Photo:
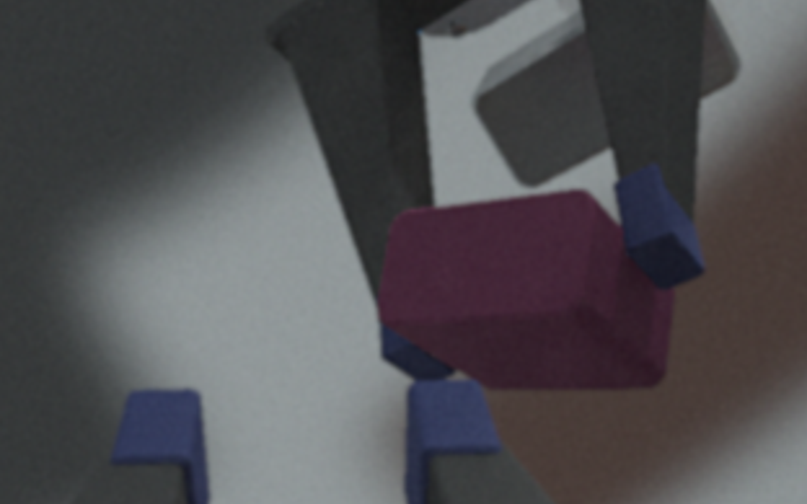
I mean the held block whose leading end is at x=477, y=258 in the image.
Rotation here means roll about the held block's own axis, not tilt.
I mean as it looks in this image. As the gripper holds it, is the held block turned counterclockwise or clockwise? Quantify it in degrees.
clockwise, 19°
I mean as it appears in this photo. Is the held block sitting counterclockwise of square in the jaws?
no
